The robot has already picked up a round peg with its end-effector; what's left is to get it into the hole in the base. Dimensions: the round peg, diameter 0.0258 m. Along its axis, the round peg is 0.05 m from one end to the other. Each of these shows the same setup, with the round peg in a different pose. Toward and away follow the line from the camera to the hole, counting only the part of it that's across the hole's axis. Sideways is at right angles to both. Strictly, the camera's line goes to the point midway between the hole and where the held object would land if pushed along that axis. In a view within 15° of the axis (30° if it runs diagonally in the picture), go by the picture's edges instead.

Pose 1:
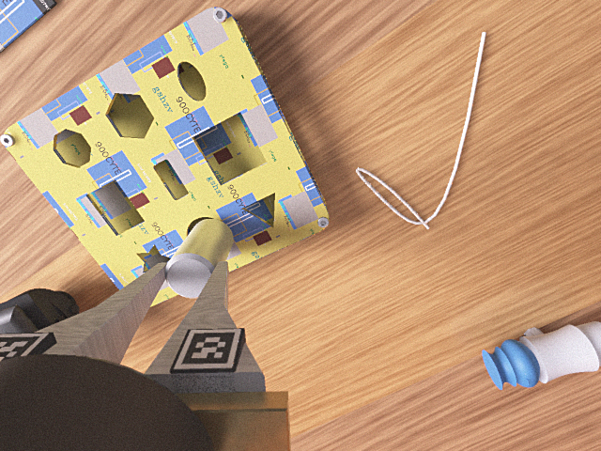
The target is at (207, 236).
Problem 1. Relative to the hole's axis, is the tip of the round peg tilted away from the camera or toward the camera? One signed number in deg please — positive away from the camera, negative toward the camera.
0

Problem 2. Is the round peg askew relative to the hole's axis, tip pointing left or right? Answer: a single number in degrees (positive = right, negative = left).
0

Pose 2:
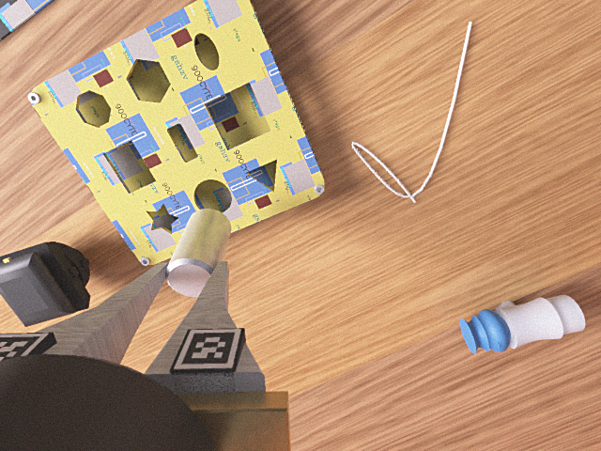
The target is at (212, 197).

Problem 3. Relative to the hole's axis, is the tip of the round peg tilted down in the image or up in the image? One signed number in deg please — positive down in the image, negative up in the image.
-12

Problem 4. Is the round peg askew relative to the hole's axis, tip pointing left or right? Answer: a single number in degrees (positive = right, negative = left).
-1

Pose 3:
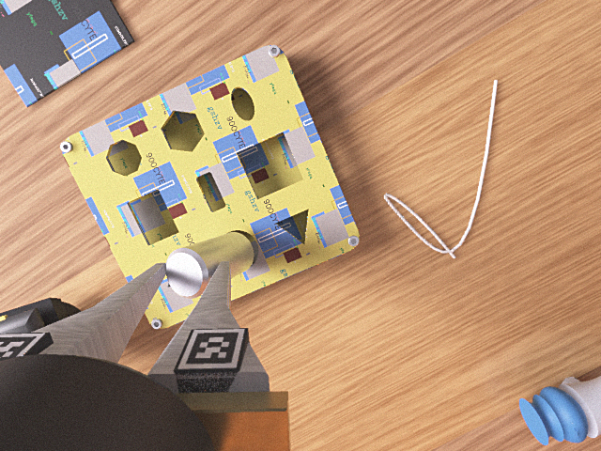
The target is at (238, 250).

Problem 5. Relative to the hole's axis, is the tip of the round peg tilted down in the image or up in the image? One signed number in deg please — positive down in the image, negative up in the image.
-1

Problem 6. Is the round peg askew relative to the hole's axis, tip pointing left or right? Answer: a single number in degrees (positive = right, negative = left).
21

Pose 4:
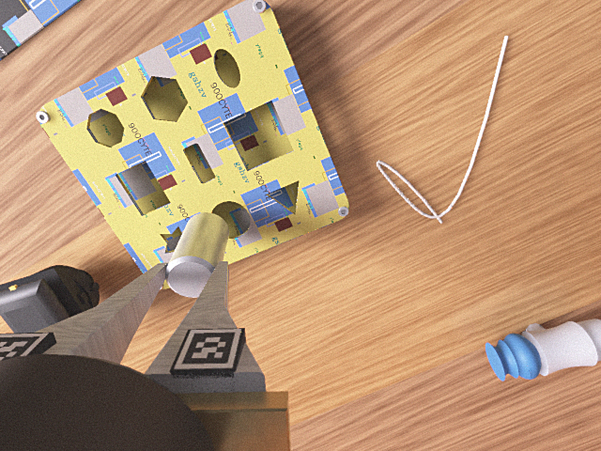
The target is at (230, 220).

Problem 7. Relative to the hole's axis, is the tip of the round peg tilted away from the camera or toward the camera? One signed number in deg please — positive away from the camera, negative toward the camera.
-4

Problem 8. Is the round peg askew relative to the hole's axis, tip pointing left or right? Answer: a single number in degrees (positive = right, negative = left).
-7

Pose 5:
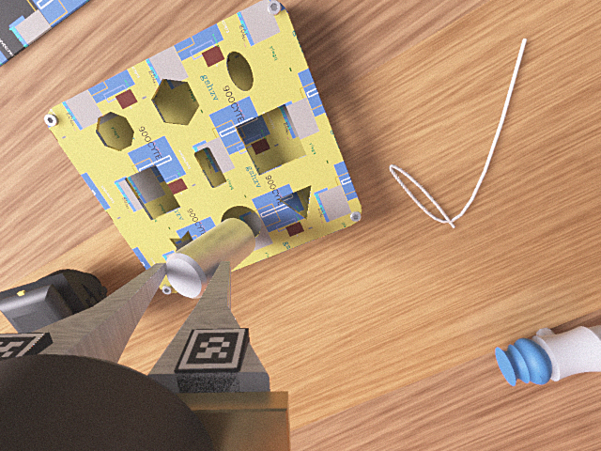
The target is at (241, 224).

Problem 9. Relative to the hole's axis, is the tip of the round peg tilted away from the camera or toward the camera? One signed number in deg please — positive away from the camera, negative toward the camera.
-12

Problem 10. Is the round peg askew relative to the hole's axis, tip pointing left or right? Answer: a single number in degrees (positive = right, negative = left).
21

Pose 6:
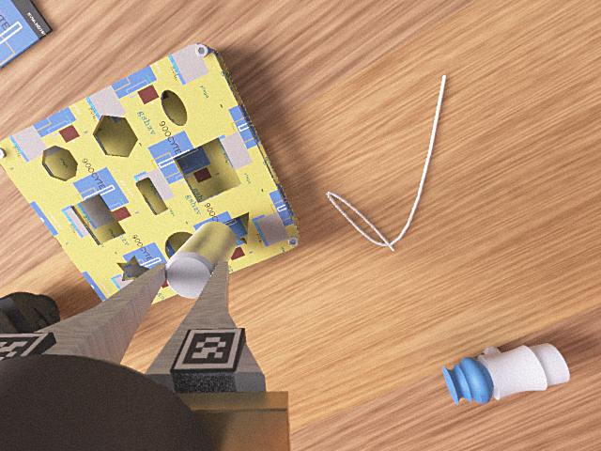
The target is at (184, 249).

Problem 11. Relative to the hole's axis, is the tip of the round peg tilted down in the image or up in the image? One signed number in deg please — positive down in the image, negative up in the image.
2

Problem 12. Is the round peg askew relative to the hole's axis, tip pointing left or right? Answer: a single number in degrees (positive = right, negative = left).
3

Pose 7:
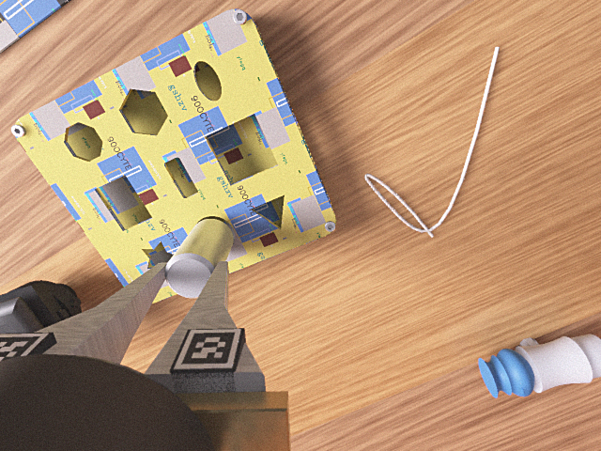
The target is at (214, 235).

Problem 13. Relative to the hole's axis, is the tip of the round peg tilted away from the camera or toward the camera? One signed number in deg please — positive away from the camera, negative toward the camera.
0

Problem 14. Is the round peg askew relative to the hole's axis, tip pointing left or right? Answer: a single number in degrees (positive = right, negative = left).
0

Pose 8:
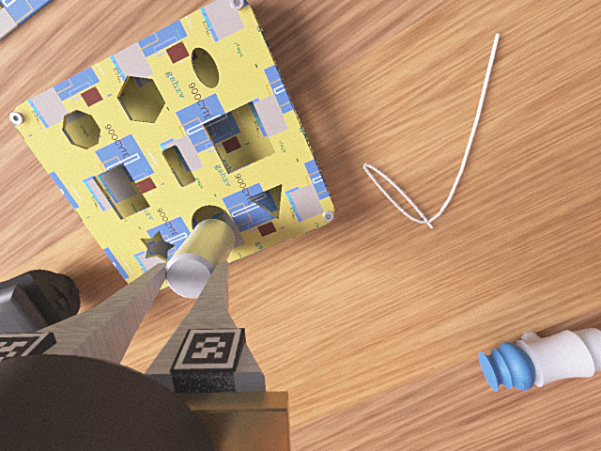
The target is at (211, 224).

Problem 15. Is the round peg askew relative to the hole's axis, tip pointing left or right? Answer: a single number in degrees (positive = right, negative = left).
1
